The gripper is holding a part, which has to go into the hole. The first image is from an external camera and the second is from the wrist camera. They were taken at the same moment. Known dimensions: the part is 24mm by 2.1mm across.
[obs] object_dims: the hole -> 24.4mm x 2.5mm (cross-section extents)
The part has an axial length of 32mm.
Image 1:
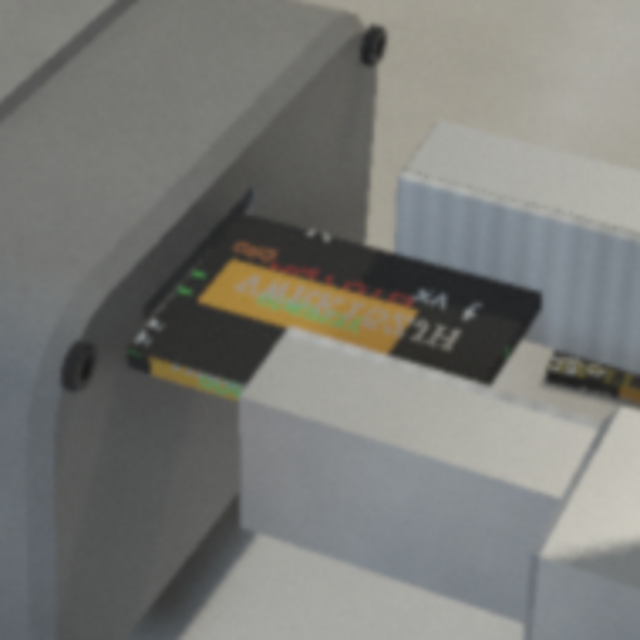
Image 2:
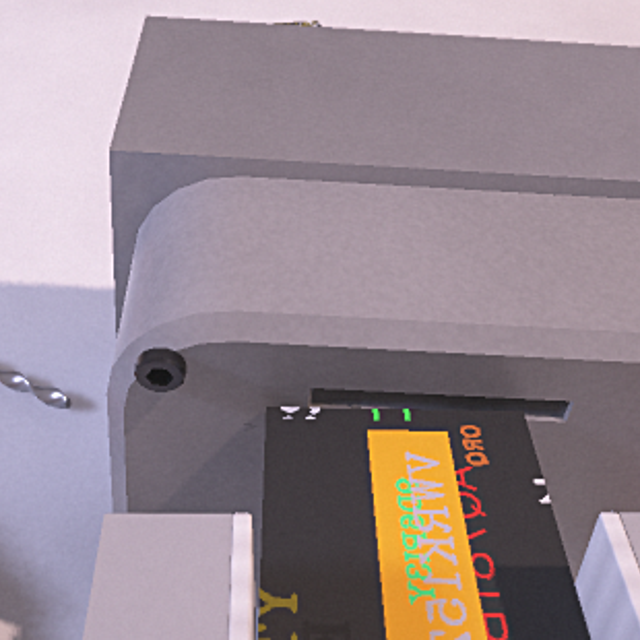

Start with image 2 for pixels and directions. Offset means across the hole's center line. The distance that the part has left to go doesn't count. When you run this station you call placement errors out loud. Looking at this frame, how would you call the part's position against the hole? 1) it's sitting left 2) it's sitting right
1
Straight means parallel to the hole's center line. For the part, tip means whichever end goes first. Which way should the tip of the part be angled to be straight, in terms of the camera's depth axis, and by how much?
Toward the camera, 3°
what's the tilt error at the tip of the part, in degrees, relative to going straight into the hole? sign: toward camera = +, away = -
-3°
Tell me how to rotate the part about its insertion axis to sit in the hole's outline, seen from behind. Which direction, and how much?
Clockwise, 5 degrees
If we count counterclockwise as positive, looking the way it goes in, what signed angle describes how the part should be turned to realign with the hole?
-5°
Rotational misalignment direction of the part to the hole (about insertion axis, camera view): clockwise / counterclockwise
counterclockwise
